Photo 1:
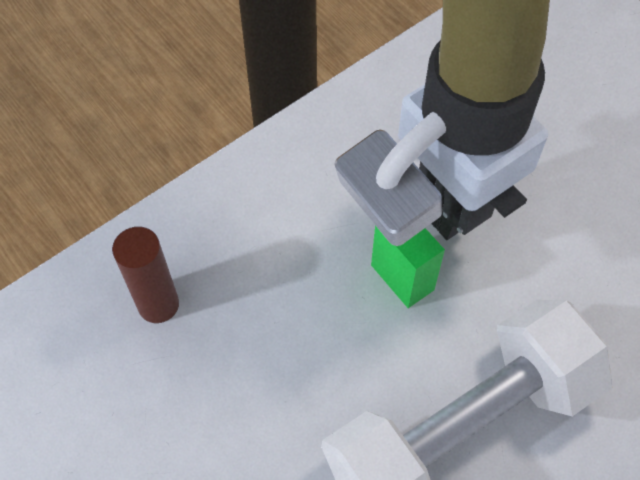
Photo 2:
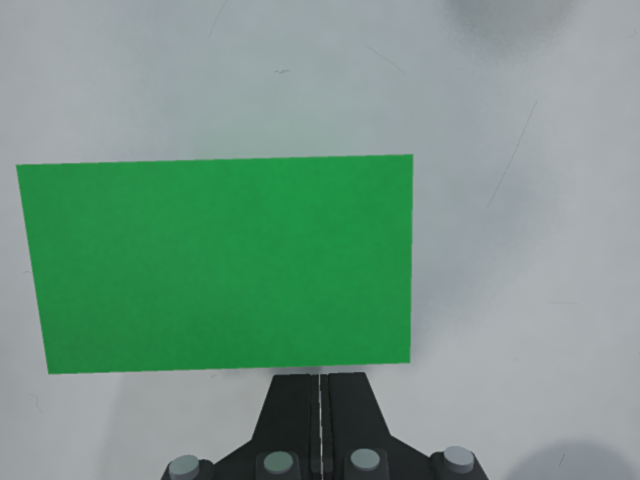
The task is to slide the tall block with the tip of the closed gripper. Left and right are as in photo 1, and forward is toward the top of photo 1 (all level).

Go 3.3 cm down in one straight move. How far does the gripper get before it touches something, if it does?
About 1.5 cm
